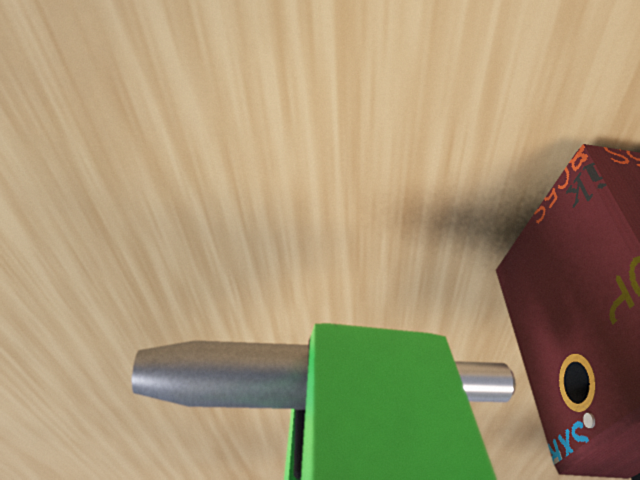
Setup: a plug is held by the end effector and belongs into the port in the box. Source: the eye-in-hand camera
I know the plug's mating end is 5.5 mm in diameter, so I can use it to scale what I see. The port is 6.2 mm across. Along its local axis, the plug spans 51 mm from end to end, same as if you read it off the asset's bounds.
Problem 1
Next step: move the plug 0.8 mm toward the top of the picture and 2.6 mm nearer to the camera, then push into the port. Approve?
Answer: Not yet. That move goes the wrong way. Tilt the plug's rear end 3 degrees toward the top of the picture, pivoting on its leading end. Move the plug 0.8 mm toward the top of the picture and 2.6 mm further from the camera. Then push it straight in.
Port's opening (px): [576, 382]
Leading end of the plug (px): [509, 382]
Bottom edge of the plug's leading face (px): [509, 396]
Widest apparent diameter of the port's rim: 43 px
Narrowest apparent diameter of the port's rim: 26 px
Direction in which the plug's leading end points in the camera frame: [0.99, 0.06, 0.13]
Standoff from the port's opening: 12.3 mm
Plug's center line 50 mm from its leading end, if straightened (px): [148, 351]
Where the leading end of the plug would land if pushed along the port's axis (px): [587, 389]
